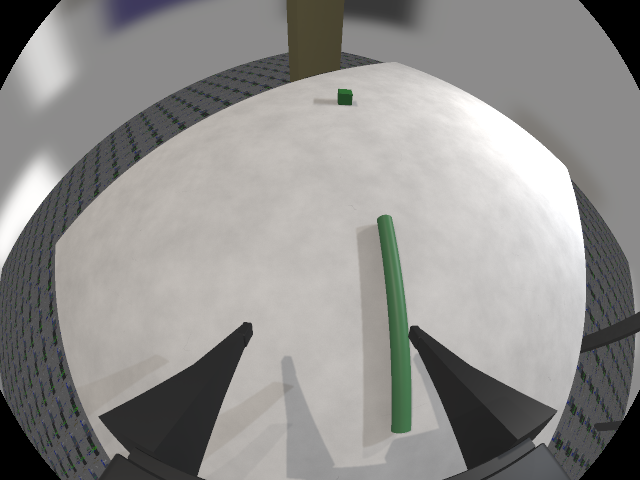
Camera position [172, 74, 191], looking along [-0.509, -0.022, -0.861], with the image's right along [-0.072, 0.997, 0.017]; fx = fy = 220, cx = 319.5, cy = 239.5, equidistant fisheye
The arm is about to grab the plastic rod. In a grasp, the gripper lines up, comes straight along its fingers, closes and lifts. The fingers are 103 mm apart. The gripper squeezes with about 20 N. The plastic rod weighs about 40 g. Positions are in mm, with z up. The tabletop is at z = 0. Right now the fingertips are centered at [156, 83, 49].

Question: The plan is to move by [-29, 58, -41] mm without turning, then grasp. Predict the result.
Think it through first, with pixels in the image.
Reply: Open fingertips: [338, 308] and [445, 304]
Their height above the table: 8 mm
Way in: clear.
The fingers overlap it by 13 mm from their tips.
Width at the pads: 15 mm
Once gripped, the pads press on it head-on.
Weight: about 40 g
Center of mass: [397, 316]
The pads can hold that.
Answer: It's held firmly, and lifts cleanly.

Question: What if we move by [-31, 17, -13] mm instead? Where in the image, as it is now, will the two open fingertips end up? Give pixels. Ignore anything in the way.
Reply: [286, 292] and [420, 293]
